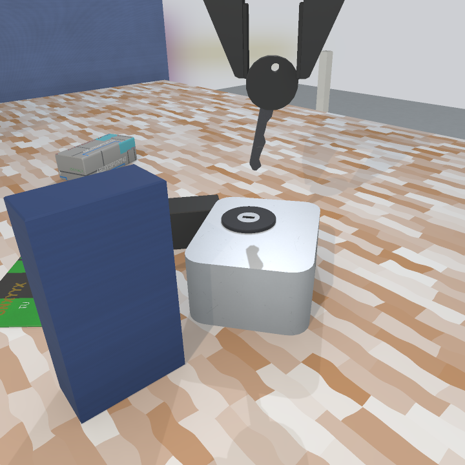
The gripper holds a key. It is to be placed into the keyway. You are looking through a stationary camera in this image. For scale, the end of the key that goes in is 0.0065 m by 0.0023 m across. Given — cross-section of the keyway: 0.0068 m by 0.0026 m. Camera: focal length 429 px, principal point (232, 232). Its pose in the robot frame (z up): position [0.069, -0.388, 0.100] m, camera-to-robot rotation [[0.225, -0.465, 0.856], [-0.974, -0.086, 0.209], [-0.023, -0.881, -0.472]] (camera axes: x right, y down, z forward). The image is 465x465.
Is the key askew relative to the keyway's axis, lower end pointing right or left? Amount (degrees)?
left, 11°
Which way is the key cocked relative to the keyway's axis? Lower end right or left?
left
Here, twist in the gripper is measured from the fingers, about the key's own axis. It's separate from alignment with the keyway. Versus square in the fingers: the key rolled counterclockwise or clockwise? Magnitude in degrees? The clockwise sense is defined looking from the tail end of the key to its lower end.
Unclear from this view: probably between 18° clockwise and 20° counterclockwise. A closer look or another angle would help.
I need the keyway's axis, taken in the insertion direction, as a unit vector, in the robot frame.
[0.00, 0.00, -1.00]
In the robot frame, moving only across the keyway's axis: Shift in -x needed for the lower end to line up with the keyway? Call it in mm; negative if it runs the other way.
1
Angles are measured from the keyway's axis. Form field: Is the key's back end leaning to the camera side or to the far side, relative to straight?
The back end leans 2° to the camera side.
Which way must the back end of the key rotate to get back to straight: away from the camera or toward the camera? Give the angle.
Away from the camera, 2°
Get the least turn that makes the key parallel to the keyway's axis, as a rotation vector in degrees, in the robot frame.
[-11, 0, 0]
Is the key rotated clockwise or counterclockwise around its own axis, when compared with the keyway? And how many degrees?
Unclear from this view: probably between 15° clockwise and 23° counterclockwise. I'd look again from closer, or from another side.
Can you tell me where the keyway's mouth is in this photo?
(248, 217)
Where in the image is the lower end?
(254, 169)
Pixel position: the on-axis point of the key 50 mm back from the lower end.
(274, 71)
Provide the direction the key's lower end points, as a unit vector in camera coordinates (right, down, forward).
[-0.16, 0.85, 0.50]
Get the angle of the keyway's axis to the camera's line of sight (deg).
64°
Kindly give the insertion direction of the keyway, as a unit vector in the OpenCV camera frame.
[0.02, 0.88, 0.47]
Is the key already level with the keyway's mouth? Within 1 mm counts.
no
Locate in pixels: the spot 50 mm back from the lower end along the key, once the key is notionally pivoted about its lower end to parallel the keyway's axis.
(254, 69)
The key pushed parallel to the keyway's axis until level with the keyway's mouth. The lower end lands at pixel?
(254, 216)
